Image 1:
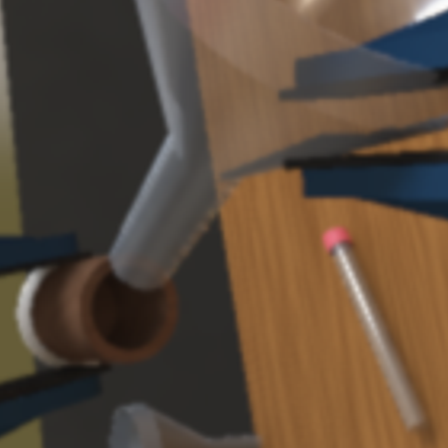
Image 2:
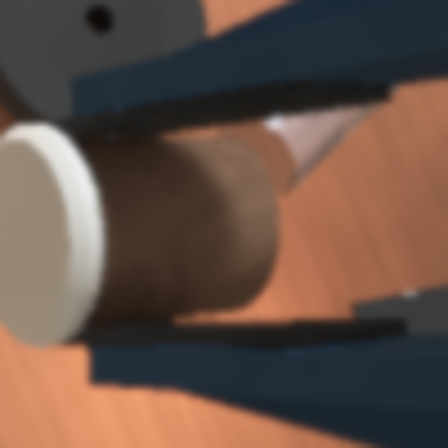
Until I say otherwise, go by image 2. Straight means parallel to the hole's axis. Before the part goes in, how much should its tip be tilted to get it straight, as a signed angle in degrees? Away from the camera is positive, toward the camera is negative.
+8°

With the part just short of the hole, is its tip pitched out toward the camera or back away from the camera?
Out toward the camera

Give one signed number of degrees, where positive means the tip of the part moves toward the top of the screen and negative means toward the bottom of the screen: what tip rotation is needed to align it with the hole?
33

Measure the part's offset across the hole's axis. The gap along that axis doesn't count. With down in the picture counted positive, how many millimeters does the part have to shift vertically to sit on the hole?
7.2 mm

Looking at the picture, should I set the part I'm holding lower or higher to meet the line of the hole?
lower
